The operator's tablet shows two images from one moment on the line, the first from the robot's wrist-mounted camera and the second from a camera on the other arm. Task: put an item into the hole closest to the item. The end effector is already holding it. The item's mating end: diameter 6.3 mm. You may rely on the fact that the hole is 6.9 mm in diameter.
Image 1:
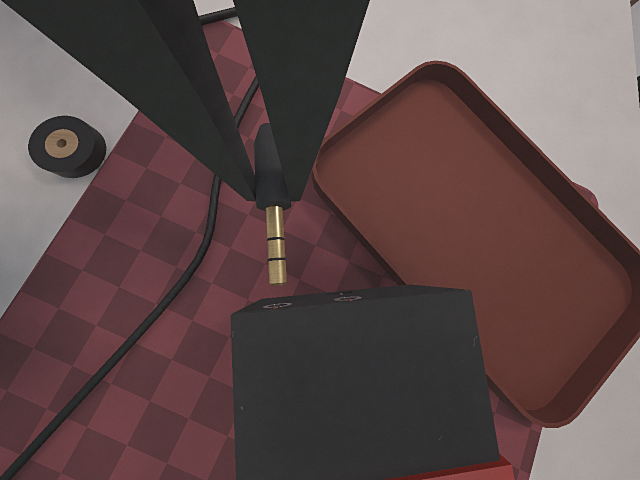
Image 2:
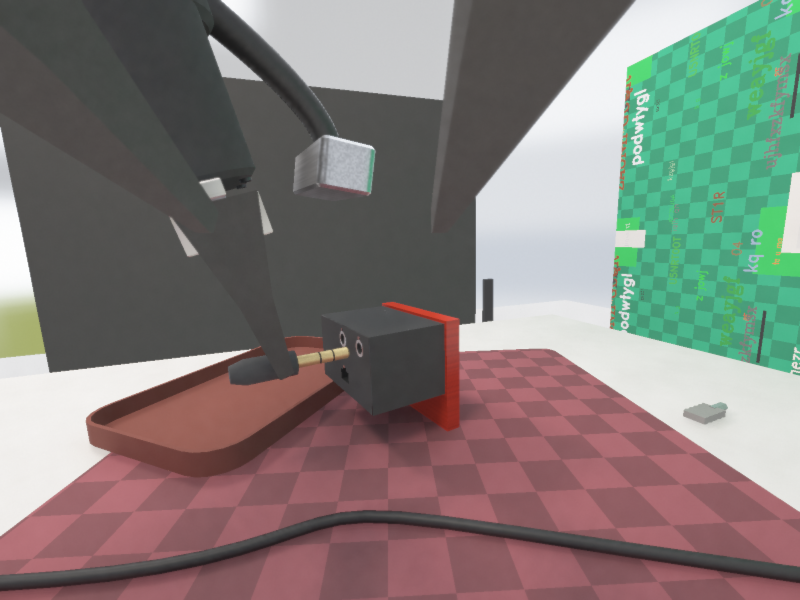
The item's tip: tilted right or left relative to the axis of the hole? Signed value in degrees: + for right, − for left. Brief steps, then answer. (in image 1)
Tip at [278, 285]
50 mm back along its center line: [271, 157]
If it were straight, that would be at [270, 157]
The difference has a component of 1.1 px right
At about 2.59 px/mm, that's 1.1 / 2.59 = 0.4 mm
Its rear end leans asin(0.4 / 50) = 0° that way
Answer: 0

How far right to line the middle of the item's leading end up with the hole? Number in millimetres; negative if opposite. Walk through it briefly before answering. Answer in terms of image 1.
Tip at [278, 285], hole at [277, 305]
Gap along the axis ≈ 7.0 mm
Pushed straight in, it lands at [279, 304]
Its miss has a component of 1.9 px right
Scale that way ≈ 2.84 px/mm
Offset = 1.9 / 2.84 = 0.7 mm
Answer: -0.7
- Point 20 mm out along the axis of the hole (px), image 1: [274, 250]
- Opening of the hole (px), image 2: [359, 348]
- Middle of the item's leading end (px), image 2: [347, 352]
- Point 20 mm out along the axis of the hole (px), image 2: [326, 354]
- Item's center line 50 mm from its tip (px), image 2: [255, 370]
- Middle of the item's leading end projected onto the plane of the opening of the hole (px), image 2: [359, 350]

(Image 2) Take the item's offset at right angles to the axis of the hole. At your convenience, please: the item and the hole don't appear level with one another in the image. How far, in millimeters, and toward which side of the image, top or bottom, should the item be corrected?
Toward the top, 0.9 mm

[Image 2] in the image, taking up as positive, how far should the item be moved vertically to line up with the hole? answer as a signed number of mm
+0.9 mm
